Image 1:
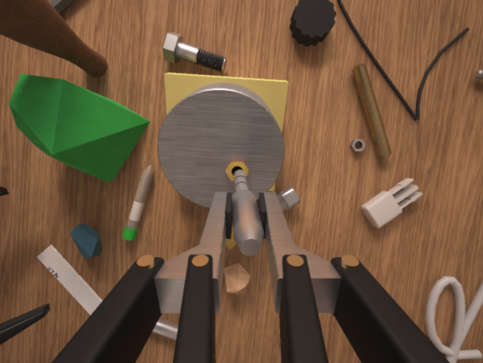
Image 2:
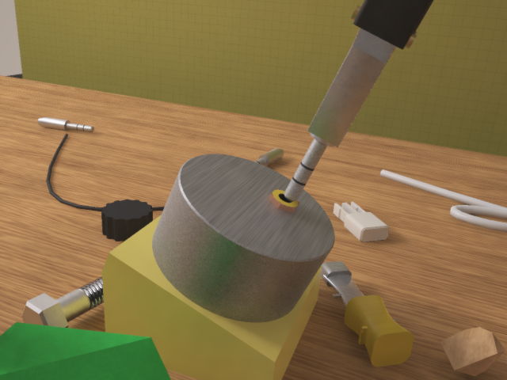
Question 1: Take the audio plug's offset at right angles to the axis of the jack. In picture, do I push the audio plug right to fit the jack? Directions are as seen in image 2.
No
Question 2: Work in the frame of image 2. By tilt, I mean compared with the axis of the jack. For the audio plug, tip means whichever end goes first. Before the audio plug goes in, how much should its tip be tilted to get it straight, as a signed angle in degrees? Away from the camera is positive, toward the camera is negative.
+4°
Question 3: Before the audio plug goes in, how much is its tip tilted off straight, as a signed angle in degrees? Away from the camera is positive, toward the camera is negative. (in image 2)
-4°
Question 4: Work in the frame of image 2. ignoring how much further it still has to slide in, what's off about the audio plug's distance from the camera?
it's too far
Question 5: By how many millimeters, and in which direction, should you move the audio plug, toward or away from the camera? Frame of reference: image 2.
1.3 mm toward the camera
